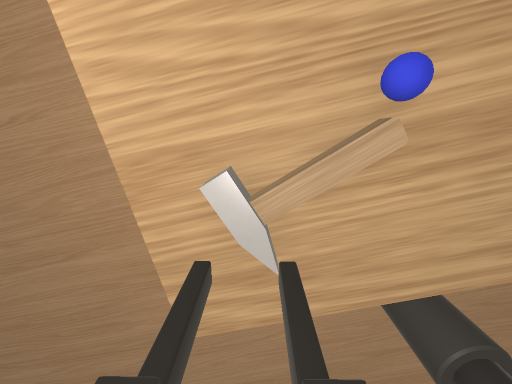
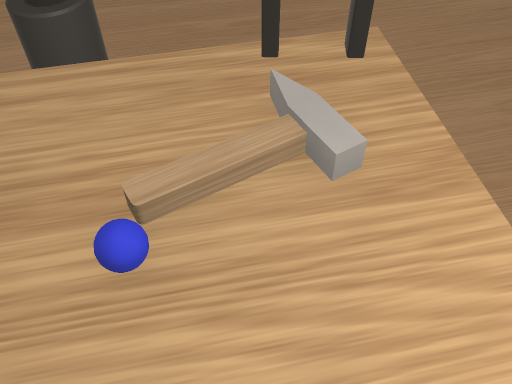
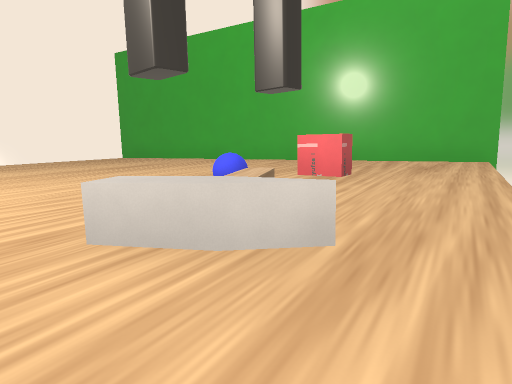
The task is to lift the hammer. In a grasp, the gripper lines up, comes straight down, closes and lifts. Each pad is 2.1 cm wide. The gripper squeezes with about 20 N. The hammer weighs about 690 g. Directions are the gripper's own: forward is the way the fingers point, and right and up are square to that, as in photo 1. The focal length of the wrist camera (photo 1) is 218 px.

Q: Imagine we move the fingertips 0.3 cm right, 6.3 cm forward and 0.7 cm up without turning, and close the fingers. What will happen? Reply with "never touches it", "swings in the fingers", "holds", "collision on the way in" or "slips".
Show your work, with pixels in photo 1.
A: Open fingertips: (226, 229) and (276, 229)
Their height above the table: 0.8 cm
Way in: clear.
The fingers overlap it by 2.1 cm from their tips.
Width at the pads: 3.9 cm
Once gripped, the pads press on it about 10° from head-on.
Weight: about 690 g
Center of mass: (248, 212), 2.1 cm horizontally from the middle of where it's gripped
The pads can hold that.
Answer: holds

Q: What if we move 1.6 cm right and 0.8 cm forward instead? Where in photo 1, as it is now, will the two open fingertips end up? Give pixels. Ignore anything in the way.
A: (233, 266) and (297, 267)

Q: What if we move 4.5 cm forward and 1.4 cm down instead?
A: (221, 257) and (274, 257)

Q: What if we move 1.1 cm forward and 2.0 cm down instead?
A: (215, 284) and (276, 284)

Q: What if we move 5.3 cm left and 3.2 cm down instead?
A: (149, 305) and (212, 306)

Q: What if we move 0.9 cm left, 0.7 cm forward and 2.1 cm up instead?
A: (200, 243) and (266, 243)

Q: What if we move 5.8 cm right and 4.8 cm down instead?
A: (283, 323) and (346, 324)

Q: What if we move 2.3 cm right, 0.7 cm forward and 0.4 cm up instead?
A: (241, 262) and (306, 263)
